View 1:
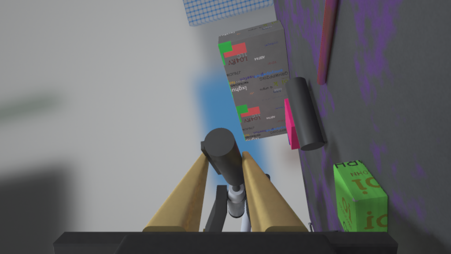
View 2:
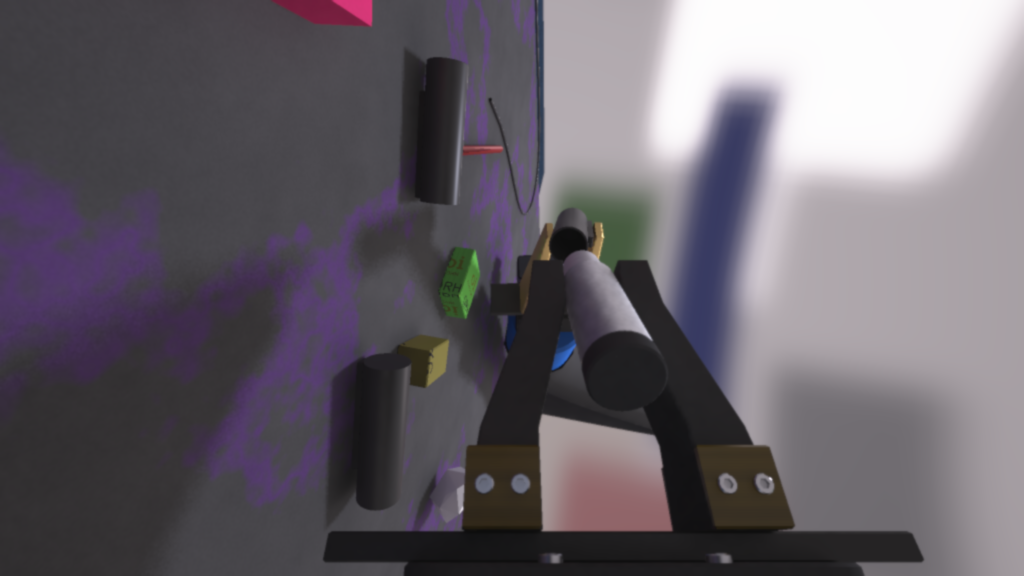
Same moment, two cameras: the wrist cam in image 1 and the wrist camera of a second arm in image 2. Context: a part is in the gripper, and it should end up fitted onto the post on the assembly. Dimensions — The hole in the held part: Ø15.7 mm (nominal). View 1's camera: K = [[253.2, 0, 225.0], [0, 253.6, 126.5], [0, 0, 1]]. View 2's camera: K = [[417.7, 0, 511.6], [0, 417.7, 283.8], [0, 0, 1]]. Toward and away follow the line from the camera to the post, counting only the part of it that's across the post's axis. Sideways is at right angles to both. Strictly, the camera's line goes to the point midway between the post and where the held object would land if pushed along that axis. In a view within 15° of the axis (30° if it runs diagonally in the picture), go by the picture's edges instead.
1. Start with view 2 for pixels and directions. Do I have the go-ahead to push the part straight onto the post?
Not yet. Swing the part's tail end 6° left and 9° toward the camera, pivoting on its leading end. Shift the part 1.5 mm right and 4.0 mm toward the camera. Then guide it straight on.
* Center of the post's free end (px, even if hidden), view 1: [236, 183]
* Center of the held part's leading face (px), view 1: [235, 174]
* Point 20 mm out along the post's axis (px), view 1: [236, 173]
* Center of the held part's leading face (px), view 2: [568, 246]
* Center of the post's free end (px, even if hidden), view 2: [577, 258]
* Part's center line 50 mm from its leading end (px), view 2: [571, 225]
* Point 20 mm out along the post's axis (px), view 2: [570, 242]
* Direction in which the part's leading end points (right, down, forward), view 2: [-0.16, 0.31, -0.94]
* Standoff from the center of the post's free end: 27.6 mm
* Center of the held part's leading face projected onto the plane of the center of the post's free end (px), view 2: [577, 269]
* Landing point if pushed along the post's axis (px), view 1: [236, 188]
